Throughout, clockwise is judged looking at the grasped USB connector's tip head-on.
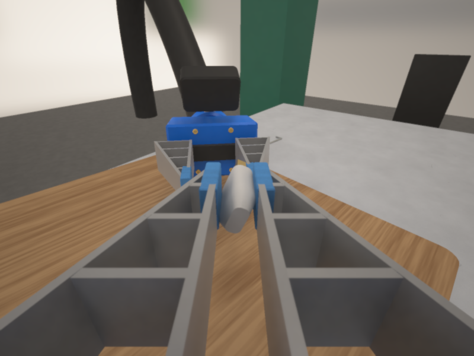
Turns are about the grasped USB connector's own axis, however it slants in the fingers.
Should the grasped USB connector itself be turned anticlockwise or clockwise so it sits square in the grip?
Clockwise

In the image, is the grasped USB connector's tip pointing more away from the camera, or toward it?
Away
